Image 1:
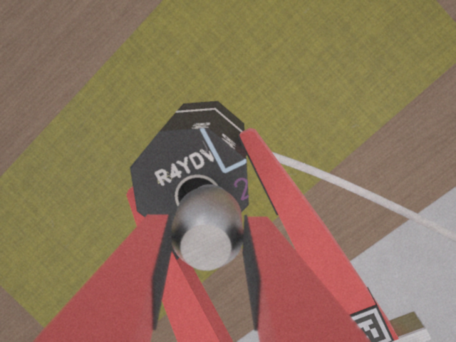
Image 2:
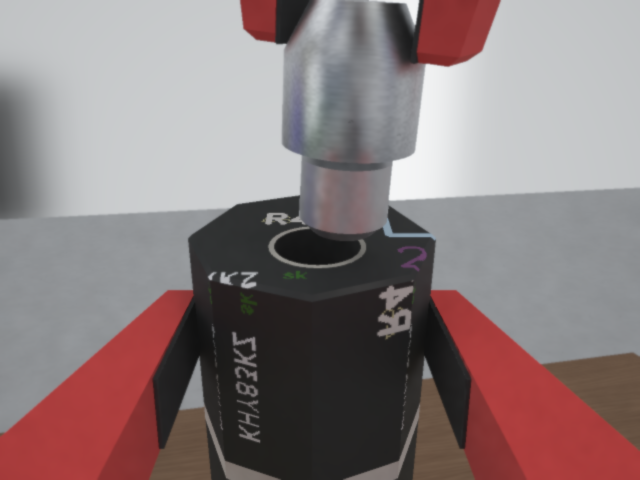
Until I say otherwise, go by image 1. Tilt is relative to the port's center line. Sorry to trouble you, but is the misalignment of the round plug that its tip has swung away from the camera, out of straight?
Yes

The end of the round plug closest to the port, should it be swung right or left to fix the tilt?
It should be swung right.

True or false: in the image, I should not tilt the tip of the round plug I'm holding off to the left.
True

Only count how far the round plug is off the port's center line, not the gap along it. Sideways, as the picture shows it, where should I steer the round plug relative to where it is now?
Further left

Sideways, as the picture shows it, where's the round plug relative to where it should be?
Too far right

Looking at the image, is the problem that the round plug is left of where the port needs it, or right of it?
It's right of it.
